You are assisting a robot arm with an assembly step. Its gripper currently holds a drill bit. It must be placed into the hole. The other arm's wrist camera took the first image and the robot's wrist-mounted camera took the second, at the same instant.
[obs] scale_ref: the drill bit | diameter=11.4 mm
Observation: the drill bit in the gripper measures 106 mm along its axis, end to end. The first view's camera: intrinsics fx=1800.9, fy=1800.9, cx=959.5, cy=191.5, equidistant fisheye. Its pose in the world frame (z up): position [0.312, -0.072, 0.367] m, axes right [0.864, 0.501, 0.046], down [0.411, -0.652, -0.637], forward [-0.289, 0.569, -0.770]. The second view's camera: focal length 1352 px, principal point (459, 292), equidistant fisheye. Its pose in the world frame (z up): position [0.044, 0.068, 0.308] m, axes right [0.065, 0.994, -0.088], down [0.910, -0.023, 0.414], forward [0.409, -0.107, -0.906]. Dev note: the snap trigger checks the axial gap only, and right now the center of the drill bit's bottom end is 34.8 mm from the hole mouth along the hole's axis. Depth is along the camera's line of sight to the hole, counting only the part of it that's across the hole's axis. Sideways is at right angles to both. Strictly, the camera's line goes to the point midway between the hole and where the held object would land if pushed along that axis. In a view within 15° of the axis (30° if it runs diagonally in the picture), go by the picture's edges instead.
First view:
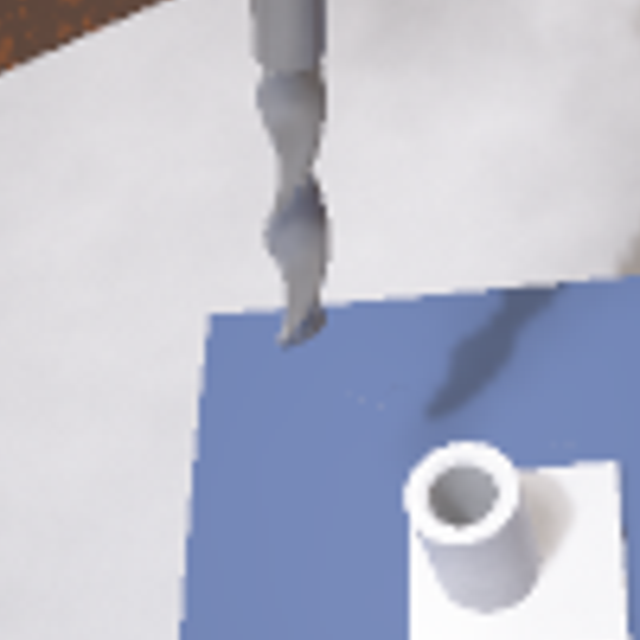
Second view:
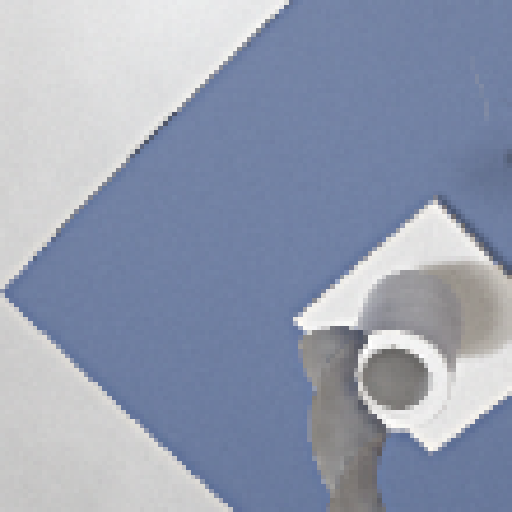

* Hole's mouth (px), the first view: (461, 491)
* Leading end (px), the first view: (302, 330)
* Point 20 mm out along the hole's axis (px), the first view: (441, 434)
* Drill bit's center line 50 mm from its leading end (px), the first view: (290, 100)
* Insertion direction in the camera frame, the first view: [-0.05, 0.64, 0.77]
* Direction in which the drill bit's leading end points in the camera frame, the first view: [-0.20, 0.76, 0.62]
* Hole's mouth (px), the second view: (395, 382)
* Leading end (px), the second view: (333, 340)
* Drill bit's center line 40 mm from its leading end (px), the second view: (357, 477)
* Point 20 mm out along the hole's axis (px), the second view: (380, 435)
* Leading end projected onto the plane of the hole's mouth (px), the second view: (366, 256)
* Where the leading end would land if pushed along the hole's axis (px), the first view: (347, 436)

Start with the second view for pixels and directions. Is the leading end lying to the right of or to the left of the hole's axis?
Left

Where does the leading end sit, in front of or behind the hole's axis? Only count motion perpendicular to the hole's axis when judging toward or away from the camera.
In front

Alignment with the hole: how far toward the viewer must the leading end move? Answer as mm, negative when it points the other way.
-23.3

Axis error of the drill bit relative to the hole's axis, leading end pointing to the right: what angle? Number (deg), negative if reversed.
-14
